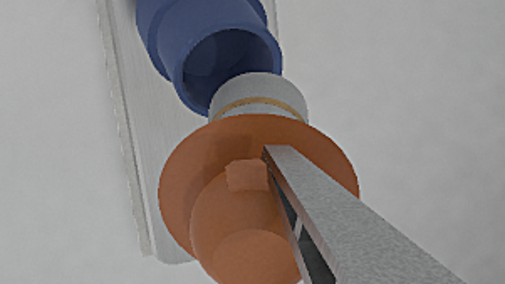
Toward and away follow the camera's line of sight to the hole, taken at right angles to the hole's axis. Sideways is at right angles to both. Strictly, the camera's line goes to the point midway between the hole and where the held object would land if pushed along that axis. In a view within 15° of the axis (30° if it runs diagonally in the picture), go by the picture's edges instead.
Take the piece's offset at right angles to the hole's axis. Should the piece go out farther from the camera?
No

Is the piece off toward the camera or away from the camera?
away from the camera

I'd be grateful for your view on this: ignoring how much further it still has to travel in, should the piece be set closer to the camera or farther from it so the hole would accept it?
closer

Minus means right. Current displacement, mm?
-0.7 mm

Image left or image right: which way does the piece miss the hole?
Image right

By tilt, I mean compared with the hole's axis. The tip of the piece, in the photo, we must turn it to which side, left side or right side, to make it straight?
left
